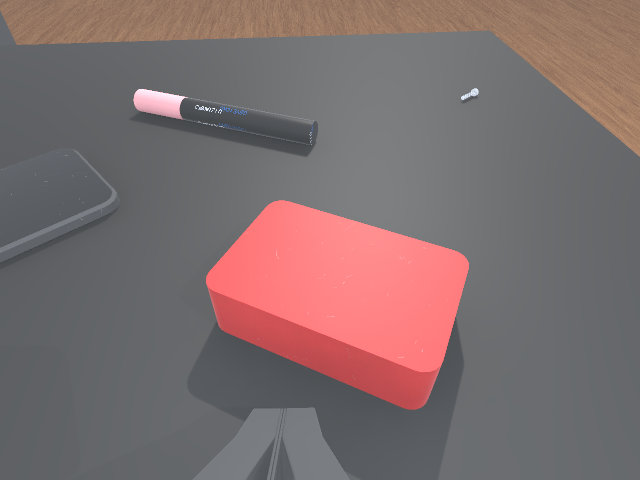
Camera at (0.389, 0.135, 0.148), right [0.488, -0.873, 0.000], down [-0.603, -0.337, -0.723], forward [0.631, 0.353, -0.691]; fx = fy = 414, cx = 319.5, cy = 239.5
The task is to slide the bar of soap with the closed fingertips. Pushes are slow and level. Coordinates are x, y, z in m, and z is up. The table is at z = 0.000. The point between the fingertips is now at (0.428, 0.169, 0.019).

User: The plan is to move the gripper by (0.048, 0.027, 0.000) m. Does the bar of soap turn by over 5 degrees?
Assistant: Yes

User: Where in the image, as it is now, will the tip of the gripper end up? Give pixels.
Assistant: (291, 291)

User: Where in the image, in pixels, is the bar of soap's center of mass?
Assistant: (338, 291)
